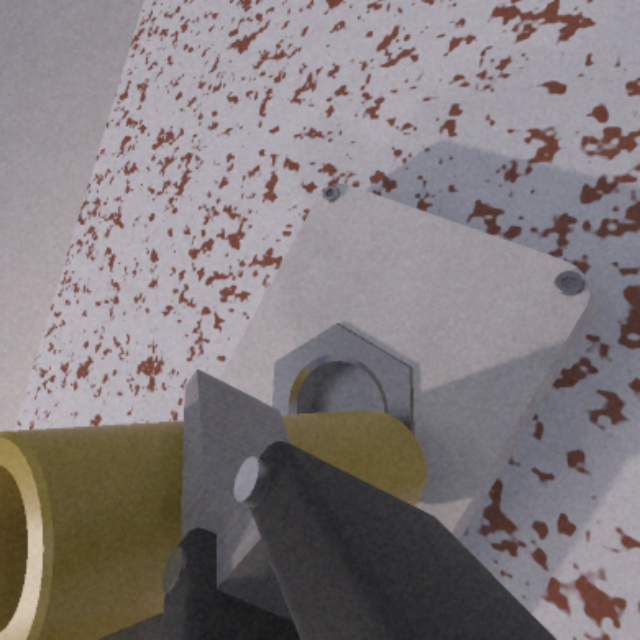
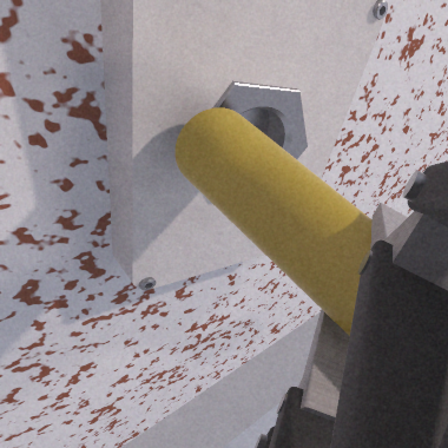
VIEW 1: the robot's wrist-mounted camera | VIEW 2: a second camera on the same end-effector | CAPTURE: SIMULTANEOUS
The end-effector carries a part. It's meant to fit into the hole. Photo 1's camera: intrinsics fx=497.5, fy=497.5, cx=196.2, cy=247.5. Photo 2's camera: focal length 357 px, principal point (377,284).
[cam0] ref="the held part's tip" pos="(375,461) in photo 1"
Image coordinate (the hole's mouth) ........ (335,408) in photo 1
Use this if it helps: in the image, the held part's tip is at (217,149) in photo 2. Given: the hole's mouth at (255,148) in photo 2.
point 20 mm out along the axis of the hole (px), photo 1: (304,404)
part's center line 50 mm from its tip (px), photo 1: (273,483)
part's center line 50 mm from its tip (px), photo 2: (313,234)
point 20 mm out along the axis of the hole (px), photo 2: (286,179)
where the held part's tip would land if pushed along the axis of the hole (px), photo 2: (208,140)
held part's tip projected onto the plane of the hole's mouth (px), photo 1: (383,461)
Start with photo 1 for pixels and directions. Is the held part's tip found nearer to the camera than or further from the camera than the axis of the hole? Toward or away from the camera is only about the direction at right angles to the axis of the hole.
nearer
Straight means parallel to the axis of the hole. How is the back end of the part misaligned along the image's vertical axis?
Tilted down
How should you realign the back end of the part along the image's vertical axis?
Tilt it up
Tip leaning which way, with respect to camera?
Toward the camera.
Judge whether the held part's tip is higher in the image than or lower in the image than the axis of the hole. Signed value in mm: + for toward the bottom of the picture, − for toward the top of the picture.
15
